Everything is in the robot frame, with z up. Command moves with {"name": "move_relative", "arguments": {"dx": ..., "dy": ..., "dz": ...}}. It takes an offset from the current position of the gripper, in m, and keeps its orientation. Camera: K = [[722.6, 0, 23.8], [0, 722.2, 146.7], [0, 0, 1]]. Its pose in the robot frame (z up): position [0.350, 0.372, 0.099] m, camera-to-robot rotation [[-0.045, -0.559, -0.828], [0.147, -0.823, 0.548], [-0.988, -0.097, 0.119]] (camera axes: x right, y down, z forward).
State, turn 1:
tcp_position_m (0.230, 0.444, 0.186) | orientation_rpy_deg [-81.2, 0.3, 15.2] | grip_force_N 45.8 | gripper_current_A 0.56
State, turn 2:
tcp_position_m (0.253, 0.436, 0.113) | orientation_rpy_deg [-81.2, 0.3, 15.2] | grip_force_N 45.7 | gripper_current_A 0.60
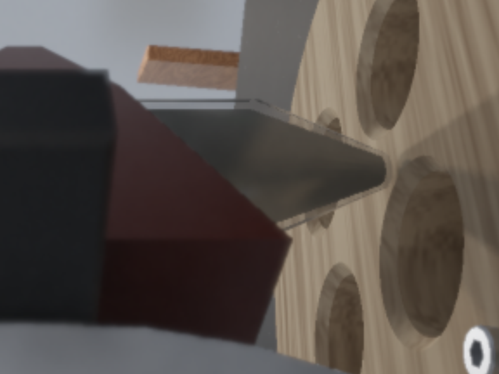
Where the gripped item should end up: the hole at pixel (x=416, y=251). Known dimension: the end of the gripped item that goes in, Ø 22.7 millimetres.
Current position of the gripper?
(0.253, 0.436, 0.113)
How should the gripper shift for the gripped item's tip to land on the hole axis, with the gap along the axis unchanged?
{"name": "move_relative", "arguments": {"dx": 0.003, "dy": -0.015, "dz": 0.000}}
